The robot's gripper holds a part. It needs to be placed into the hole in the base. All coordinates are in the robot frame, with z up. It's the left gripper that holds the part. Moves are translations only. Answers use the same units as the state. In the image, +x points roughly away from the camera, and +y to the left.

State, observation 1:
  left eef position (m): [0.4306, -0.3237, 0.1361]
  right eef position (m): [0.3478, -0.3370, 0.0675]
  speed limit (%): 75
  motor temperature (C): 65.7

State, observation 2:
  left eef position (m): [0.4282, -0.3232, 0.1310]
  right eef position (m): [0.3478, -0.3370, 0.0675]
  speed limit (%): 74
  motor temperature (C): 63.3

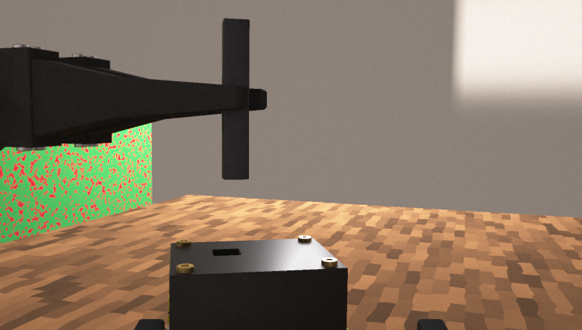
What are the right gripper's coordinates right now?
[0.3478, -0.3370, 0.0675]
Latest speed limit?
74%
